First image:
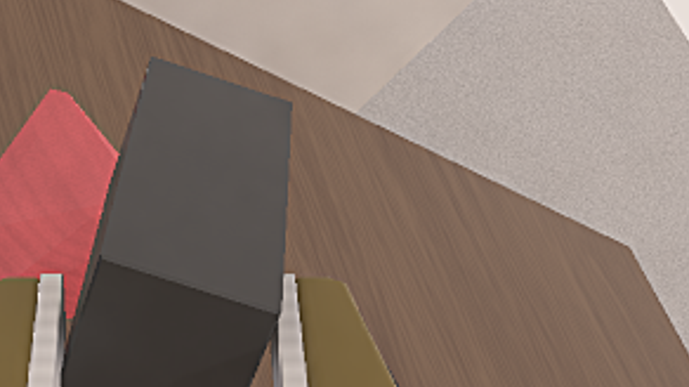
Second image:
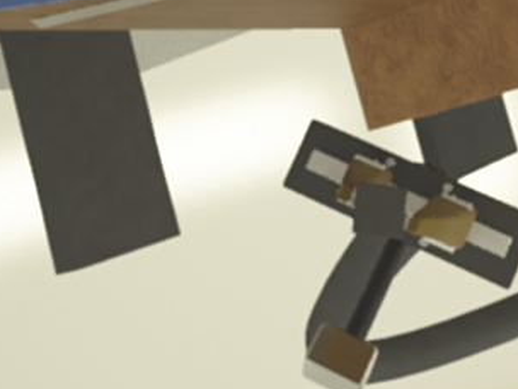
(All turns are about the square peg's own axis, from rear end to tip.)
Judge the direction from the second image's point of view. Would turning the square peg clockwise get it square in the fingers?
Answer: yes
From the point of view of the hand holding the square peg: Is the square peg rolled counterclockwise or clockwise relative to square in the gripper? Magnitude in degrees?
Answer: 17° clockwise
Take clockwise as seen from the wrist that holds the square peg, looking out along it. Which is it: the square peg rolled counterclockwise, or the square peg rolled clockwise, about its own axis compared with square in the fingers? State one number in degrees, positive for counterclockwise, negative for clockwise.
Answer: -17
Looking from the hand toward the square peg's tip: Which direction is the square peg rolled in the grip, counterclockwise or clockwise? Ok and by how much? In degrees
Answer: 17° clockwise
